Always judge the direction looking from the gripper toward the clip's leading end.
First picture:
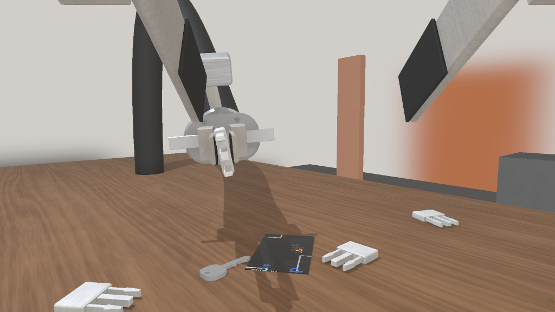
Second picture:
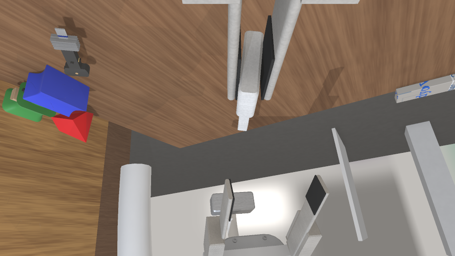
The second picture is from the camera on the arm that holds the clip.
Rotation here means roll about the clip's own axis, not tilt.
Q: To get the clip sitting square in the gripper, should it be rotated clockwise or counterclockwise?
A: counterclockwise
